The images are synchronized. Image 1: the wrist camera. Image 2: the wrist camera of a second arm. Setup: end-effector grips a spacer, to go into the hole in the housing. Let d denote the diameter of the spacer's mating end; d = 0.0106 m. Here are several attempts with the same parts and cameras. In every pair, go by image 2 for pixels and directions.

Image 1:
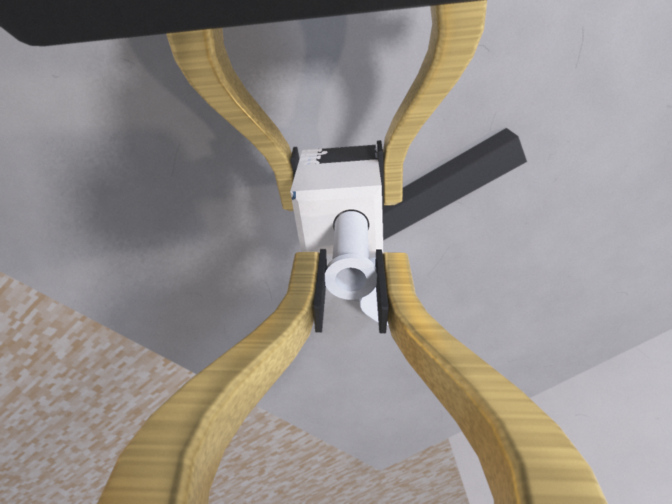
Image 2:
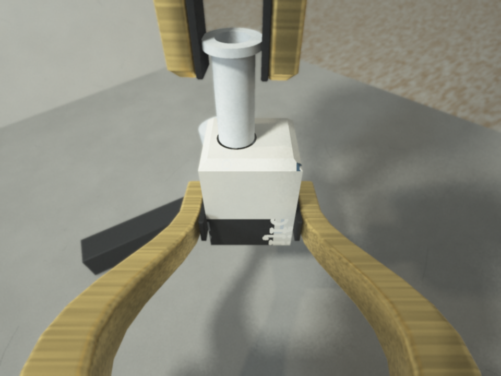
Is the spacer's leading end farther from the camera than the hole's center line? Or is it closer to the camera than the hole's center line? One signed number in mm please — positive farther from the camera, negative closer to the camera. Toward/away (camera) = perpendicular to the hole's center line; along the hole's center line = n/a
0.0
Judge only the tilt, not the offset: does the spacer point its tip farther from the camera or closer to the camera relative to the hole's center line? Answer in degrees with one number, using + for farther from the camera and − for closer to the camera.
0
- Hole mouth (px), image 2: x=236, y=137
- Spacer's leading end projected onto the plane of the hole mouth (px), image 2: x=236, y=137
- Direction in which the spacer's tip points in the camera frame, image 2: [0.00, 0.71, 0.71]
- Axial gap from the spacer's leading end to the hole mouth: 0.2 mm

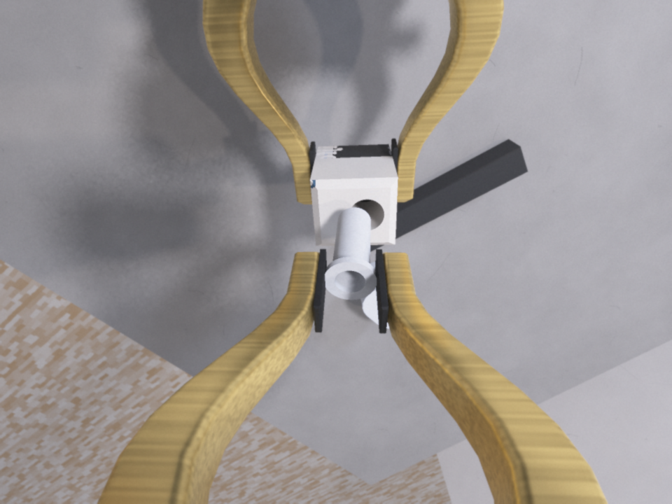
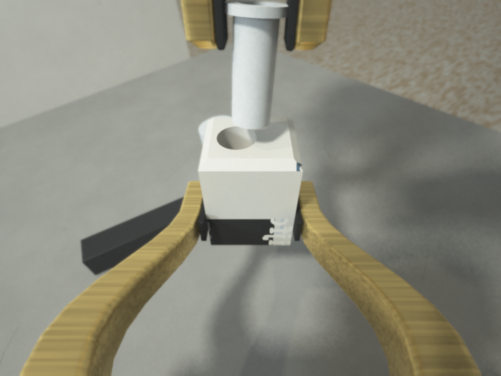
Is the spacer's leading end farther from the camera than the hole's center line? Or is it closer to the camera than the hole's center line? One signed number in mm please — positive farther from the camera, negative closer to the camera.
-1.5
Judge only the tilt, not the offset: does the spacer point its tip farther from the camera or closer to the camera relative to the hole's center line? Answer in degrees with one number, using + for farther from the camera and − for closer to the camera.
-8
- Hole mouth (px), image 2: x=236, y=137
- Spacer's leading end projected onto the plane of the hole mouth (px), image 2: x=250, y=140
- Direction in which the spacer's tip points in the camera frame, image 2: [-0.05, 0.80, 0.60]
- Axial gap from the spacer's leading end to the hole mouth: 6.6 mm
